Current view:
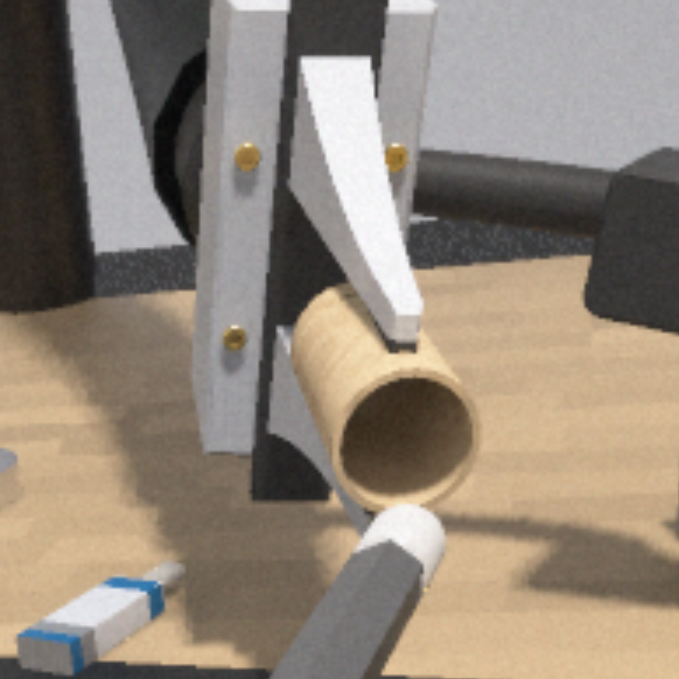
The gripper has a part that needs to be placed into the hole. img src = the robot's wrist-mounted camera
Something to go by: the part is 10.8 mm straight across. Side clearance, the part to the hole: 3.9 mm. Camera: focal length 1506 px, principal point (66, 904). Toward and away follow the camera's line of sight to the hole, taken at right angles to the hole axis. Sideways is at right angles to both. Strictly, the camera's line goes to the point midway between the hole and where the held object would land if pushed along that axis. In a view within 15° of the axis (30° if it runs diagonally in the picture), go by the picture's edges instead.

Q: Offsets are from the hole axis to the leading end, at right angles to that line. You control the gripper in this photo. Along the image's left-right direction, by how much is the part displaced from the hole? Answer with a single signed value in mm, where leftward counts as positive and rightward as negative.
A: +5.6 mm
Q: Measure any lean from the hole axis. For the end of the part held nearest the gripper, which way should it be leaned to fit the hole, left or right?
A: right
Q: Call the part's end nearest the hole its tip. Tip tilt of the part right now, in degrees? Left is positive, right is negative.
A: -18°
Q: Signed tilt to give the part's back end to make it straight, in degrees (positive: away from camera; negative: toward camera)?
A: +12°
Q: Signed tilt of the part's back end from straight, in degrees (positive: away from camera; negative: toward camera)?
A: -12°
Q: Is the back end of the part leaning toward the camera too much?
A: Yes
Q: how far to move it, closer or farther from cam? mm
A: closer, 7.2 mm
